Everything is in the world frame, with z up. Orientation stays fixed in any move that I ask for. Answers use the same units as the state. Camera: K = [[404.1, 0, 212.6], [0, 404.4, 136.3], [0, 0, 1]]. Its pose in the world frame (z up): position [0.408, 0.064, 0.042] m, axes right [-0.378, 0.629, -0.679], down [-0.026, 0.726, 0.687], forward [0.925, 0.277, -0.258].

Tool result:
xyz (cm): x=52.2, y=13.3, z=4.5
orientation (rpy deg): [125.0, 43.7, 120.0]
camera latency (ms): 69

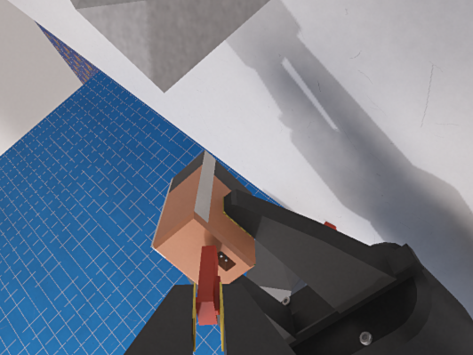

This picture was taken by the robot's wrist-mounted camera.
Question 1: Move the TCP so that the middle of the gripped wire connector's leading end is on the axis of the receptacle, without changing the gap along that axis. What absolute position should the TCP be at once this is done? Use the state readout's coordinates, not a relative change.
x=52.2, y=13.9, z=4.4
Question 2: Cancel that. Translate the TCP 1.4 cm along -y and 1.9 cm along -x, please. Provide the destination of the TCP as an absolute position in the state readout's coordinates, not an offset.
x=50.3, y=11.9, z=4.5
